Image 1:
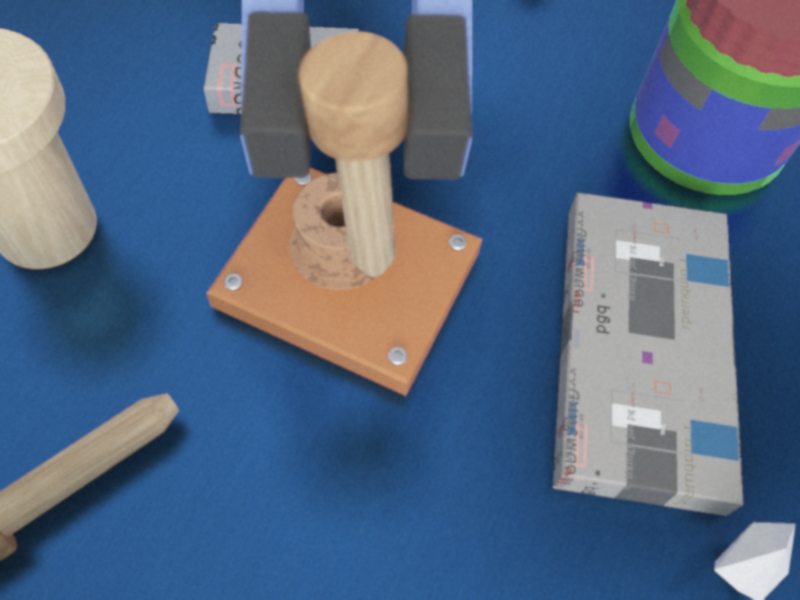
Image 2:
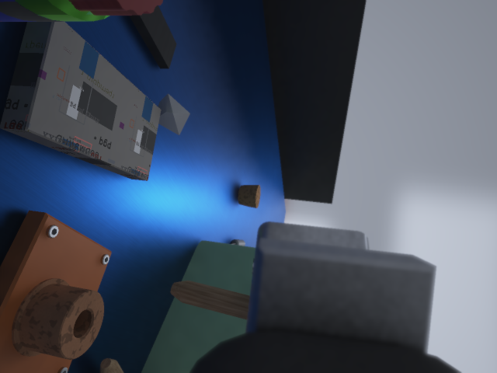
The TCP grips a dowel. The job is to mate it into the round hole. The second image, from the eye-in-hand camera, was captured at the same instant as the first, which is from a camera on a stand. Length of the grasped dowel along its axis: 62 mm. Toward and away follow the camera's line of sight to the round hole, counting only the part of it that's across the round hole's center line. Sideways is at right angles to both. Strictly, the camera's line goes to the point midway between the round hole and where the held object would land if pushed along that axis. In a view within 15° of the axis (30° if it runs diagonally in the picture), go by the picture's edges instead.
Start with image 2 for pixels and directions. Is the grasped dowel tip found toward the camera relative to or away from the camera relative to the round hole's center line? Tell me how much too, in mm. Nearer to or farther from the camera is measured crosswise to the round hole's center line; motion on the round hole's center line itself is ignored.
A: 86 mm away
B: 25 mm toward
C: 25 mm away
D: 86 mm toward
C

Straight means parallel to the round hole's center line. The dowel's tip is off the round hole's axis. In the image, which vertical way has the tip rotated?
Up
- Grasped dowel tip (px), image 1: (374, 266)
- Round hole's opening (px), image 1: (339, 209)
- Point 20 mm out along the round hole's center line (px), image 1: (338, 162)
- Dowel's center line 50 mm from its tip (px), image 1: (358, 117)
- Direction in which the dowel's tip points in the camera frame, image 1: [0.04, 0.49, 0.87]
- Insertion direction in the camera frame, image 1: [-0.04, 0.49, 0.87]
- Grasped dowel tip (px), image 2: (173, 288)
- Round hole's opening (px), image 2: (84, 324)
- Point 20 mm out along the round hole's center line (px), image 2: (131, 334)
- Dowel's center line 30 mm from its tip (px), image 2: (235, 304)
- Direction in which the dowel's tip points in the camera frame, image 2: [-0.96, -0.17, 0.21]
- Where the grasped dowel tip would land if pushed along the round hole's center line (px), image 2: (130, 280)
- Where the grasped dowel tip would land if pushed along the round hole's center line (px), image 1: (372, 311)
